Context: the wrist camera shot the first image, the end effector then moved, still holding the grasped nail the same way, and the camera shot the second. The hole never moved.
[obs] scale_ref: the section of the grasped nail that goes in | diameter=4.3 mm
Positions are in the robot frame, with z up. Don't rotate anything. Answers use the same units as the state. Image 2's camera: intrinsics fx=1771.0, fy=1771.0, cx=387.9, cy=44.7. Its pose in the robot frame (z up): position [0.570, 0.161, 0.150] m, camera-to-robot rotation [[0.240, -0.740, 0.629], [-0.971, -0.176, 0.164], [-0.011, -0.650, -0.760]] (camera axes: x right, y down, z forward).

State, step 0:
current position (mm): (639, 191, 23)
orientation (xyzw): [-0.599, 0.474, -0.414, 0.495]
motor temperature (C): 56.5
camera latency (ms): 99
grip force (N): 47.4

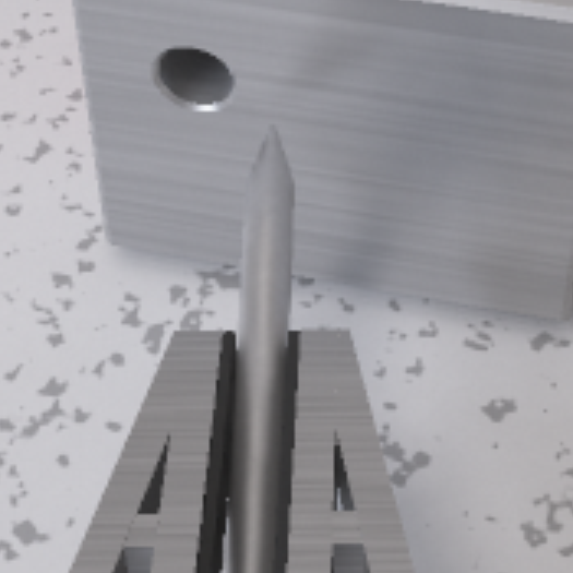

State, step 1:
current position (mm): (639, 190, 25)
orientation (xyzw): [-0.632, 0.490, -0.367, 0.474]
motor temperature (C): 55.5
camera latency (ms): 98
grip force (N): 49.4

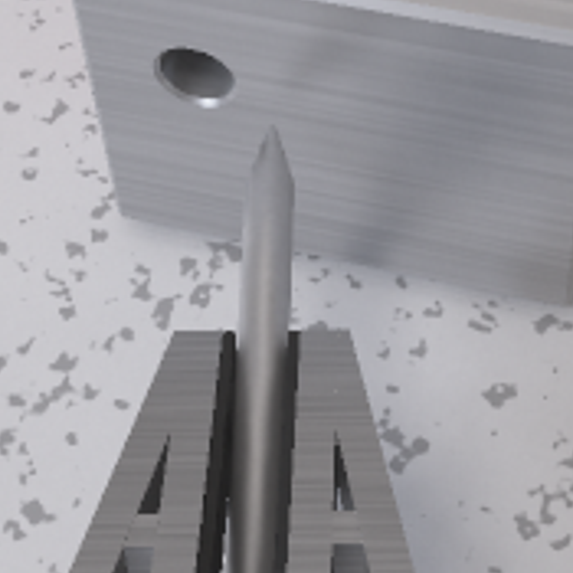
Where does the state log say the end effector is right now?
(639, 190, 25)

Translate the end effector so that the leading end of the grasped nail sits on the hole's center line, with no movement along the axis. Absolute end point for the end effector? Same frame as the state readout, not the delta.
(639, 198, 27)

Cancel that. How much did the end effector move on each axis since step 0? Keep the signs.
(0, -1, 2)
